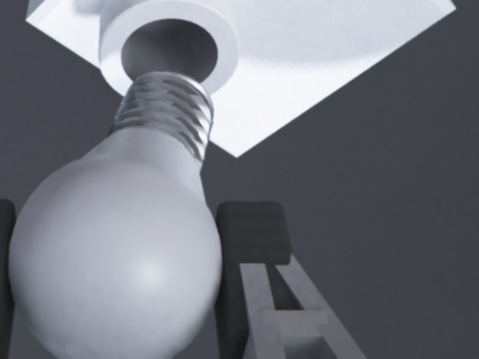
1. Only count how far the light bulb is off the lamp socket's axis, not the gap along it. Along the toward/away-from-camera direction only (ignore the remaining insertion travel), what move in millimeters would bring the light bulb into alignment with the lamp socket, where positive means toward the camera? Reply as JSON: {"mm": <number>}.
{"mm": 7}
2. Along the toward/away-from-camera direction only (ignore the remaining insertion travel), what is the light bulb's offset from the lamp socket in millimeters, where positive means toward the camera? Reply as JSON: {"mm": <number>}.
{"mm": -7}
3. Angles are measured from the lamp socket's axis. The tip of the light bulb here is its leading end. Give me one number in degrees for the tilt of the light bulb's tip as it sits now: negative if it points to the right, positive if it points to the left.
-15°
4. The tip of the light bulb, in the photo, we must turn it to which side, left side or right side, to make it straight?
left
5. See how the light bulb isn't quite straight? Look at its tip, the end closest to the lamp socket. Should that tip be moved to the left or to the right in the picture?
Left
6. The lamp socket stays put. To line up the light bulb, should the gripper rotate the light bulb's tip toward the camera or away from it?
Rotate the tip 6° toward the camera.
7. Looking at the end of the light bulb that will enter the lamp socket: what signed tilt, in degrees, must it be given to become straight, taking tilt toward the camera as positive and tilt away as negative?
6°
